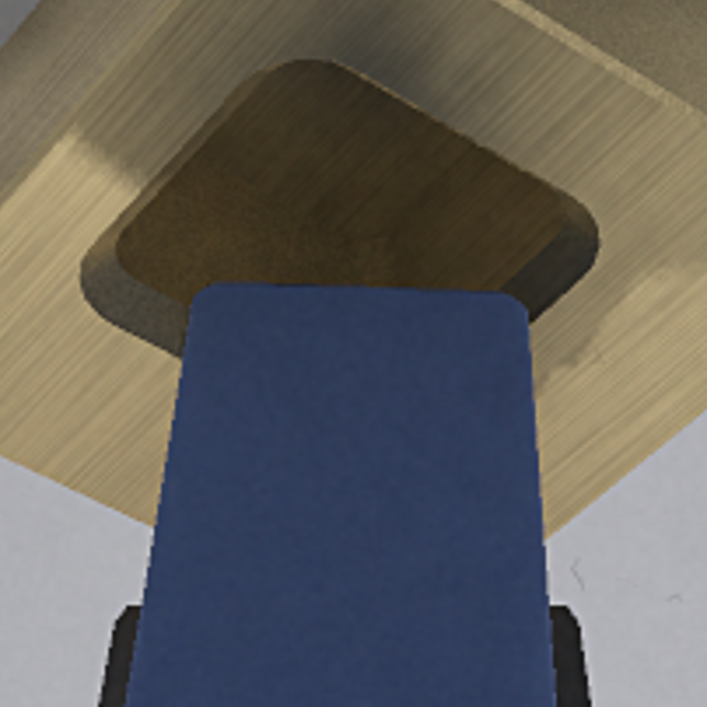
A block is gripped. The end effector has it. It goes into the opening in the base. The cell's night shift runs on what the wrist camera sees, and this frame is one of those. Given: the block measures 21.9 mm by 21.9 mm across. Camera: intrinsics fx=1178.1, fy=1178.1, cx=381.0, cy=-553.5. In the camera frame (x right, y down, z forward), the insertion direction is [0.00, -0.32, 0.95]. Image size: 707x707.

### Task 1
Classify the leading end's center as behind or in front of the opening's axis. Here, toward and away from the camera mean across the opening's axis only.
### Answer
Behind
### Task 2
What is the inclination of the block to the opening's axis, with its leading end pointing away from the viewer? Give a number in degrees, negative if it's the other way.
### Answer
-7
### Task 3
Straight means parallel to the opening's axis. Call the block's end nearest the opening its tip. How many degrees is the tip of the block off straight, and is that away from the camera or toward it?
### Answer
7°, toward the camera
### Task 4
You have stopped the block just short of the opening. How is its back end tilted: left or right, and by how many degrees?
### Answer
Left, 2°
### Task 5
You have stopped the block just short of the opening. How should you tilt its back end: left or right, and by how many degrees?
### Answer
Right, 2°
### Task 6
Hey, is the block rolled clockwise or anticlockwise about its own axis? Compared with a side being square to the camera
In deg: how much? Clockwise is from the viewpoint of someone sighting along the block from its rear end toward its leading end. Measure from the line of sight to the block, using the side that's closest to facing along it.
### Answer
Anticlockwise, 2°
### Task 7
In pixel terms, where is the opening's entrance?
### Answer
(337, 262)
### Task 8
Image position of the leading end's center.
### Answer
(360, 378)
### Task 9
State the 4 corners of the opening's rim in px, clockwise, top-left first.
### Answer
(296, 66), (591, 236), (373, 433), (88, 287)
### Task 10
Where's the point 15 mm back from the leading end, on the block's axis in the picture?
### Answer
(347, 679)
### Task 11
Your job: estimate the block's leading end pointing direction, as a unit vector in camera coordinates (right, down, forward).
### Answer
[0.03, -0.42, 0.90]
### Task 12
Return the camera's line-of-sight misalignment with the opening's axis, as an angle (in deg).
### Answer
53°
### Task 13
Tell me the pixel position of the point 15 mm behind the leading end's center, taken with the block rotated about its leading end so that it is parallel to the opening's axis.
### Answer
(356, 663)
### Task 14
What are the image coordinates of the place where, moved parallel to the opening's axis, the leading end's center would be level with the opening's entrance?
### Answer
(361, 353)
